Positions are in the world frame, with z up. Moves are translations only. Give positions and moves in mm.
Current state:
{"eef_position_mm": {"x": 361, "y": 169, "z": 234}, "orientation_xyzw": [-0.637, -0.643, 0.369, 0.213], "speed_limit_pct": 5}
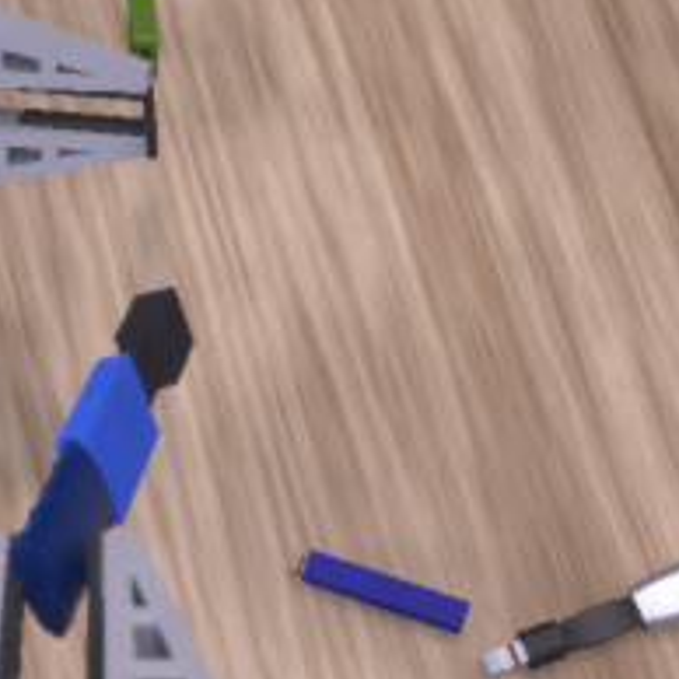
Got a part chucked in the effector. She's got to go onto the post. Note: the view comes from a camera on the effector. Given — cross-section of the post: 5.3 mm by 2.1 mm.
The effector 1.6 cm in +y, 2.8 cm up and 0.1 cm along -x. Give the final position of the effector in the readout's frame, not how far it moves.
{"x": 360, "y": 185, "z": 262}
